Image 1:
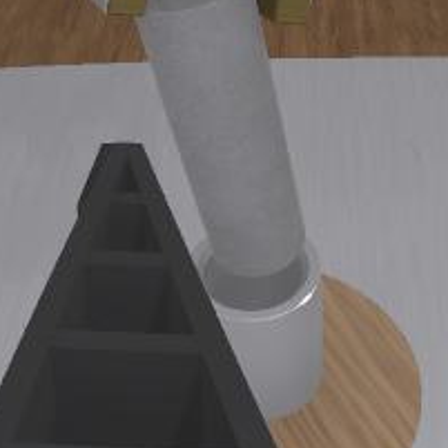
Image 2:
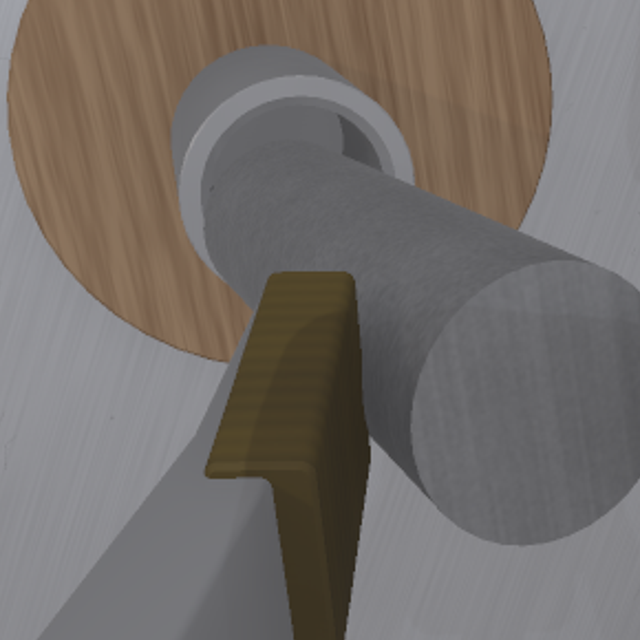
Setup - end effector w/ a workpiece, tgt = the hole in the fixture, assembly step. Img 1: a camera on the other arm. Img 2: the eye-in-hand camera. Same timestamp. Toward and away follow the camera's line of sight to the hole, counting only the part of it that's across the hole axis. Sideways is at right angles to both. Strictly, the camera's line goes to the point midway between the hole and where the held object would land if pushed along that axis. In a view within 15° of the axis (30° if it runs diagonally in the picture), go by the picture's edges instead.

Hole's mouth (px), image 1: (252, 268)
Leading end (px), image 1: (258, 239)
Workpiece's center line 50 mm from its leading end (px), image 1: (227, 125)
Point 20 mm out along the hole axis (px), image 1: (249, 223)
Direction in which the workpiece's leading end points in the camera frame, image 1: [0.15, 0.66, 0.74]
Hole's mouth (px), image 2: (300, 192)
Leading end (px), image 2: (288, 222)
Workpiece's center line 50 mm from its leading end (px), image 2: (381, 287)
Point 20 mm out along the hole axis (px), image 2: (316, 218)
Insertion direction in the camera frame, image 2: [-0.31, -0.22, 0.93]
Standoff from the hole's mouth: 9 mm
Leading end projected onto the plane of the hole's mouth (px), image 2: (283, 211)
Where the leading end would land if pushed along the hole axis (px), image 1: (259, 258)
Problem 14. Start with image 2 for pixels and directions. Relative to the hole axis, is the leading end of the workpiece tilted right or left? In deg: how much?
Left, 9°
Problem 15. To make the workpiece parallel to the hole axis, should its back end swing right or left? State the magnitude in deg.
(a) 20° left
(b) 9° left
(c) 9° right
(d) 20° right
b
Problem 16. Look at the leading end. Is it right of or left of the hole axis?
Left
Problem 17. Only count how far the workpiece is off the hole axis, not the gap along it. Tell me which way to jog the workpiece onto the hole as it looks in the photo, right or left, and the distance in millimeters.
Right, 5 millimeters
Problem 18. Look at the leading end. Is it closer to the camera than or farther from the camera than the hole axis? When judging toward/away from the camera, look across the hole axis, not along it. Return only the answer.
Farther
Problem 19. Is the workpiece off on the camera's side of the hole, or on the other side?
the other side
